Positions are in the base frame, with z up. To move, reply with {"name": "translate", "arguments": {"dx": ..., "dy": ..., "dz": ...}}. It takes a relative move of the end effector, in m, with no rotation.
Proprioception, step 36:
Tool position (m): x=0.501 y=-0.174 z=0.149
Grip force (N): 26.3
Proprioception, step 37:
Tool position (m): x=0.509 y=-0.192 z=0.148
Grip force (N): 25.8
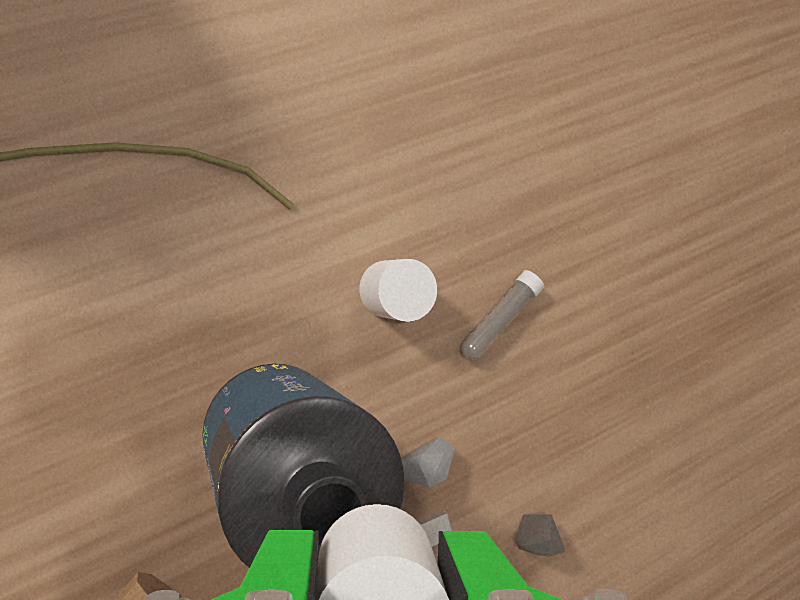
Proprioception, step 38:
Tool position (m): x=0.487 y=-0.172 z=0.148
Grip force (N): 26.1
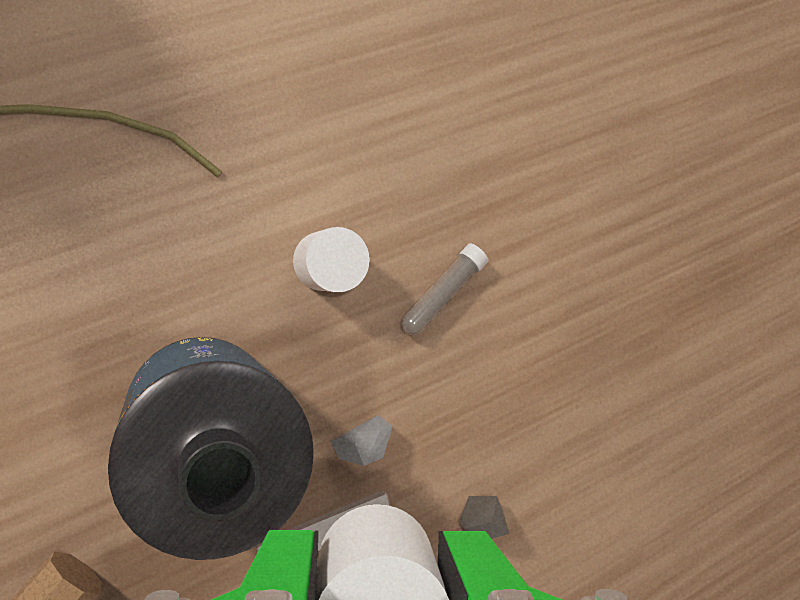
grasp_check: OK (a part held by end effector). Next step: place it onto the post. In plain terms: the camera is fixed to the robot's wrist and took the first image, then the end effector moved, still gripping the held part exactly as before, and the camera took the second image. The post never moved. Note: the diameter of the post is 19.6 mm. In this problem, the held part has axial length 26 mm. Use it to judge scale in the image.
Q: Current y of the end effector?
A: -0.172

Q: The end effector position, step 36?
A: x=0.501 y=-0.174 z=0.149

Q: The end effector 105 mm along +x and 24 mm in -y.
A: {"name": "translate", "arguments": {"dx": 0.105, "dy": -0.024, "dz": 0.000}}

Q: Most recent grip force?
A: 26.1 N
